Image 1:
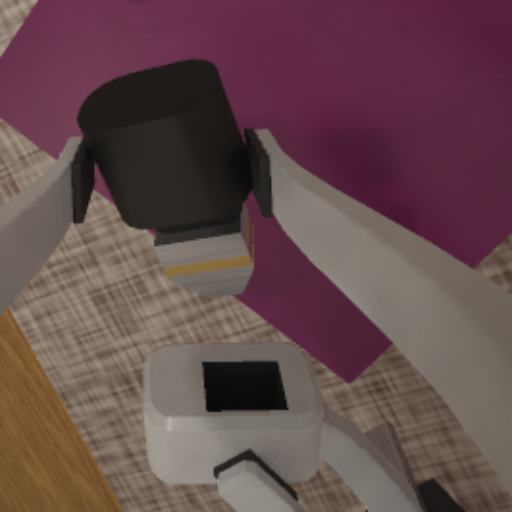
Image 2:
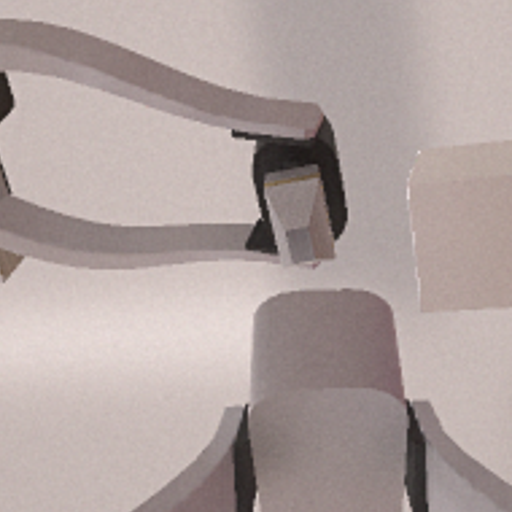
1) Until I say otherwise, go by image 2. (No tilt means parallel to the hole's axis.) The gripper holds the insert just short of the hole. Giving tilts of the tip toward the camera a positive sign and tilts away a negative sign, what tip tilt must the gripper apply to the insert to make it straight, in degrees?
-17°
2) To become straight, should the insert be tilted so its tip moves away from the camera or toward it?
It should be tilted so its tip moves away from the camera.
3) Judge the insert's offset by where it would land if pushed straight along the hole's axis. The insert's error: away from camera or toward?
Away from the camera.
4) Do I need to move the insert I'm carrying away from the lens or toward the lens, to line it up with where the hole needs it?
I need to move it toward the lens.
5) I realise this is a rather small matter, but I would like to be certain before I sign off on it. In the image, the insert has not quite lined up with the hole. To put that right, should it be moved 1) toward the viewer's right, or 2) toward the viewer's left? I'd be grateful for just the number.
1
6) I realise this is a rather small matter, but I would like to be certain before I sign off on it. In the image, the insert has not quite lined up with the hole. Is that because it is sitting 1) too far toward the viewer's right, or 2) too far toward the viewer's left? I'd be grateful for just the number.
2
